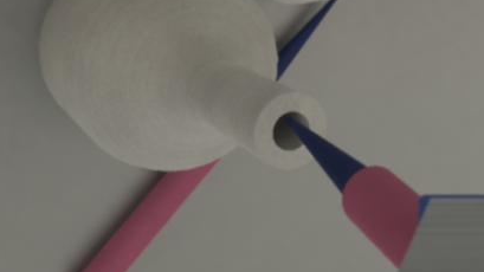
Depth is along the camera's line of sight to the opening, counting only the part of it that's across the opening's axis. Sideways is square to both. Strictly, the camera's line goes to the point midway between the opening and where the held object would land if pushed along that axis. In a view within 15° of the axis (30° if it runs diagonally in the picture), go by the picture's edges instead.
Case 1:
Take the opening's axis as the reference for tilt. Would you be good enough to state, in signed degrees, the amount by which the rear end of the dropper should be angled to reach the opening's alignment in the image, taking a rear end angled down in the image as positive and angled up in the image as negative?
-6.3°
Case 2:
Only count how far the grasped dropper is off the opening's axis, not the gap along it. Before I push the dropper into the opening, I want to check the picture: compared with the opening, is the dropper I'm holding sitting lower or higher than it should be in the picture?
higher
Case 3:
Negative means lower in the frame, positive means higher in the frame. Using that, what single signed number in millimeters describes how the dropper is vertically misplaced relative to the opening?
+1.5 mm
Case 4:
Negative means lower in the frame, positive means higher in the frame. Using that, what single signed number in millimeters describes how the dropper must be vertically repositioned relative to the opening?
-1.5 mm
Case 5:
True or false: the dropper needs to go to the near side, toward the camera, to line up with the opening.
False
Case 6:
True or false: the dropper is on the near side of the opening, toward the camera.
True
